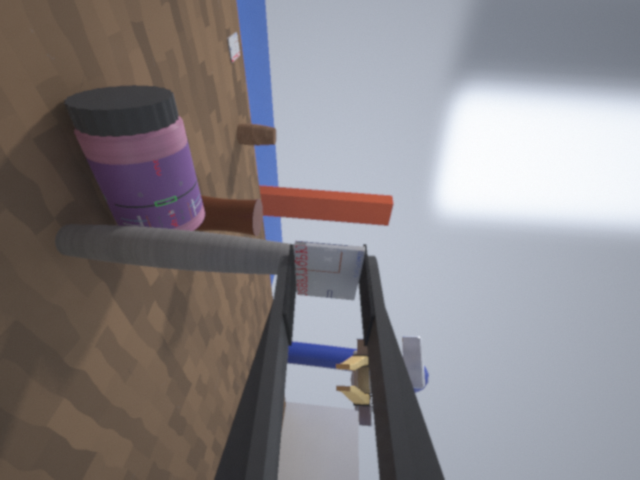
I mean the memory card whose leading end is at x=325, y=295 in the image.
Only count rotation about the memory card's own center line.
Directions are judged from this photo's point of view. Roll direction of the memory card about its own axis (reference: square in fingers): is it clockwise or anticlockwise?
clockwise
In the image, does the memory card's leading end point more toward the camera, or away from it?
away
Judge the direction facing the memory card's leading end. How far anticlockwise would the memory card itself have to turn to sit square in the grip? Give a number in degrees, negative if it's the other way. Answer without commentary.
-4
